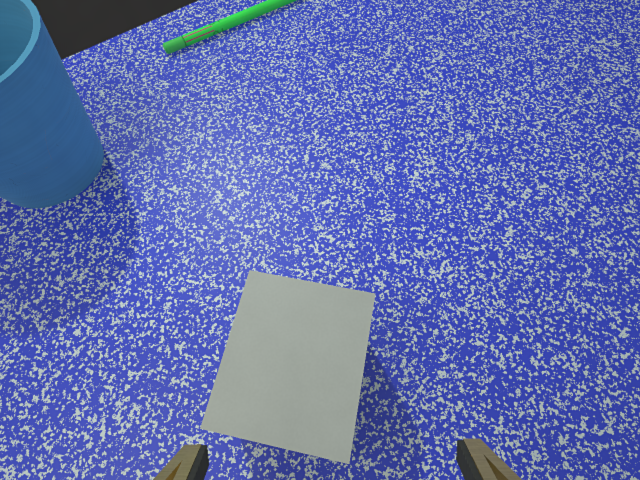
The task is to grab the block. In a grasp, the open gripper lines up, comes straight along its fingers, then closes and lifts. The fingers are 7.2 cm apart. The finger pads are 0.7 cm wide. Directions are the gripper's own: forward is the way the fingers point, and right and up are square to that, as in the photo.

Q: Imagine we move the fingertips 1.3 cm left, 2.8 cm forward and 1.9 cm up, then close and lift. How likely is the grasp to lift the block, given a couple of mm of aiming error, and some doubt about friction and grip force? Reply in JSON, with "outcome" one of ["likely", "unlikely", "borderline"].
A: {"outcome": "likely"}

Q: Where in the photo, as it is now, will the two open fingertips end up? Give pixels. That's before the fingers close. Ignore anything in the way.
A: (188, 348) and (393, 343)

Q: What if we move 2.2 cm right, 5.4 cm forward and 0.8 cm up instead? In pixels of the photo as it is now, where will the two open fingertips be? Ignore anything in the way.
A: (296, 341) and (468, 337)

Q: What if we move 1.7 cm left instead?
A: (152, 455) and (398, 450)
